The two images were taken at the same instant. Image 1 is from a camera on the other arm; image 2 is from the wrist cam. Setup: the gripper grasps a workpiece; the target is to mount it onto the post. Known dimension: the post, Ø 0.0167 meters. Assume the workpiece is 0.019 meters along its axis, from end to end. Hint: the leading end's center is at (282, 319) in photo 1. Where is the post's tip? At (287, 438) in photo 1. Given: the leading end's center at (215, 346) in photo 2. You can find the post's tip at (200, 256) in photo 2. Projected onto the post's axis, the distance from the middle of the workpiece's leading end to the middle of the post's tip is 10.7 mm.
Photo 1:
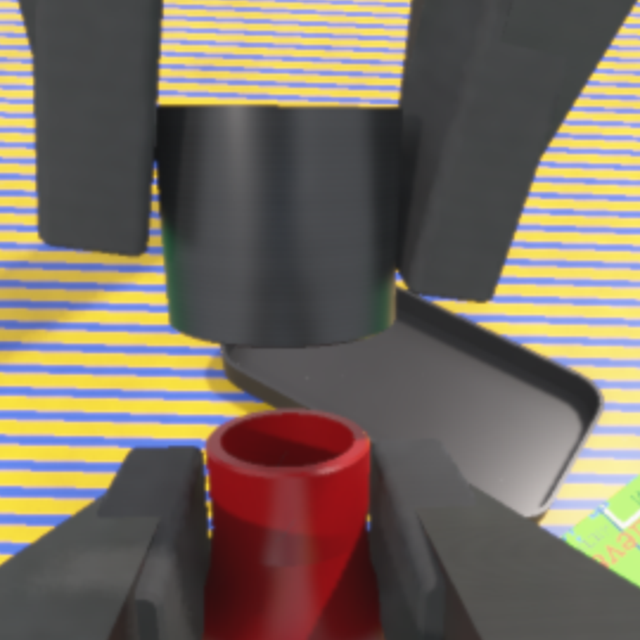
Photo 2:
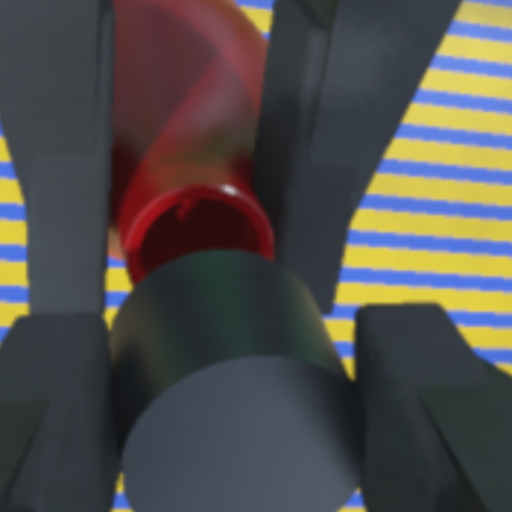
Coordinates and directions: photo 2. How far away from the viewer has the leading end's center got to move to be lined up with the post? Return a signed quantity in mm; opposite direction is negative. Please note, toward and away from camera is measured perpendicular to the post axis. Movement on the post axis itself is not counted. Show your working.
Photo 2: leading end at (215, 346), post at (200, 256)
Photo 1: leading end at (282, 319), post at (287, 438)
Let g be the gap along the axis, d the offset away from photo 2's camera, and s the offset to the right in photo 2
s ≈ -1.6 mm
In photo 2 it looks 9.1 mm out along the axis: 0.45 g + 0.89 d + 0.02 s = 9.1
In photo 1 it looks 11.9 mm out along the axis: 0.92 g + 0.37 d - 0.15 s = 11.9
Solving: g = 10.7 mm, d = 4.8 mm
Answer: -4.8
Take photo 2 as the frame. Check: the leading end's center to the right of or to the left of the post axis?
left
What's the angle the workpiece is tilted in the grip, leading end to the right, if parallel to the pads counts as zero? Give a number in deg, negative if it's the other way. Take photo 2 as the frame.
-9
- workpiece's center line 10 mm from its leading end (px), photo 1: (279, 214)
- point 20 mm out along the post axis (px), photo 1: (282, 232)
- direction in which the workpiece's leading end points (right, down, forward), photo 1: [-0.01, 0.90, 0.44]
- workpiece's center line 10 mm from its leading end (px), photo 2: (232, 402)
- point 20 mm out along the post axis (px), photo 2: (234, 349)
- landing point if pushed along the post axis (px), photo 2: (199, 297)
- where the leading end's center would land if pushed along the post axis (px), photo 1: (285, 419)
